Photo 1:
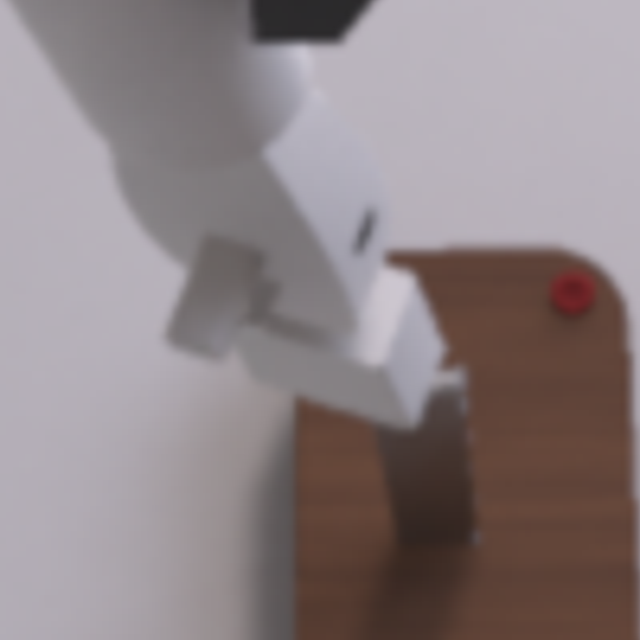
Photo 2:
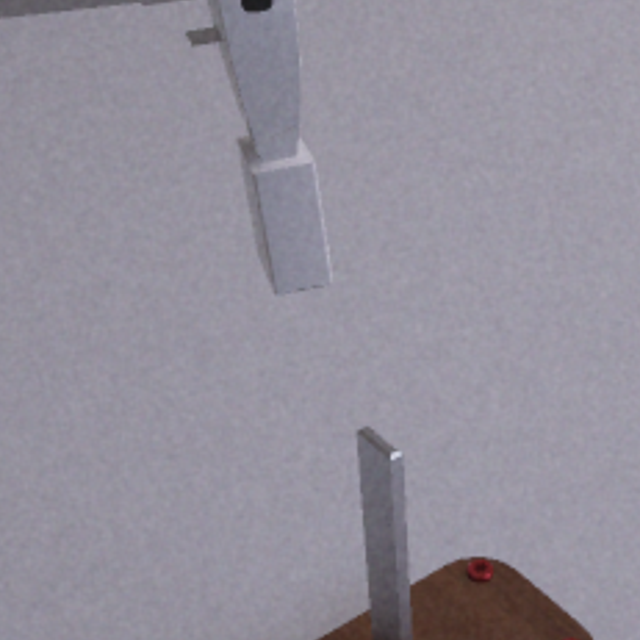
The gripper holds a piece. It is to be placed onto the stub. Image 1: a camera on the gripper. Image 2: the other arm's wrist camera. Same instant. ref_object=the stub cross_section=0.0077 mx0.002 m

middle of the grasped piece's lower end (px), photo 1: (348, 364)
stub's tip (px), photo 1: (414, 380)
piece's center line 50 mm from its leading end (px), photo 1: (193, 76)
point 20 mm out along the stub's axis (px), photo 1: (402, 293)
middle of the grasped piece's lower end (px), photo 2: (294, 269)
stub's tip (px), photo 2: (379, 439)
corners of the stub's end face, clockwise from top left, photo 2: (361, 429), (367, 426), (397, 451), (391, 454)
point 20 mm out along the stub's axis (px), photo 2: (370, 308)
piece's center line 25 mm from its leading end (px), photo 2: (257, 52)
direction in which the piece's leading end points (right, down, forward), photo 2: [0.09, 0.86, 0.49]
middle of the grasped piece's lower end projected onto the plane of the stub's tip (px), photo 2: (313, 450)
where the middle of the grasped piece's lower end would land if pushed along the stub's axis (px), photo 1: (371, 474)
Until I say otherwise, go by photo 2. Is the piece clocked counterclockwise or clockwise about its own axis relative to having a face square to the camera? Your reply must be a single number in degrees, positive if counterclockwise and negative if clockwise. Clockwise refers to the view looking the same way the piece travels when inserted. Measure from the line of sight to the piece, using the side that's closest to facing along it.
+7
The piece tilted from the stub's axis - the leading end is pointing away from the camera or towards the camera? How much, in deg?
towards, 5°
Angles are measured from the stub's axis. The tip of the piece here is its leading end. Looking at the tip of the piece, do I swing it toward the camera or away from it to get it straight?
Away
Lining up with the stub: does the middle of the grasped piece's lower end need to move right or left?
right
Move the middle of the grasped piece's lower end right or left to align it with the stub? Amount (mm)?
right, 8.5 mm
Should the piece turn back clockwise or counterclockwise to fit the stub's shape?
counterclockwise
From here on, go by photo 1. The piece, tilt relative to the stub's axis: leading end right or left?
right
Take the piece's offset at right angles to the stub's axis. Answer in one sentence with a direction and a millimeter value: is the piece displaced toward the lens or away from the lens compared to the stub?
It is displaced 7.1 mm toward the lens.
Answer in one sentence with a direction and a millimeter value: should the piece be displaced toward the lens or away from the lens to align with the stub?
It should be displaced 7.1 mm away from the lens.
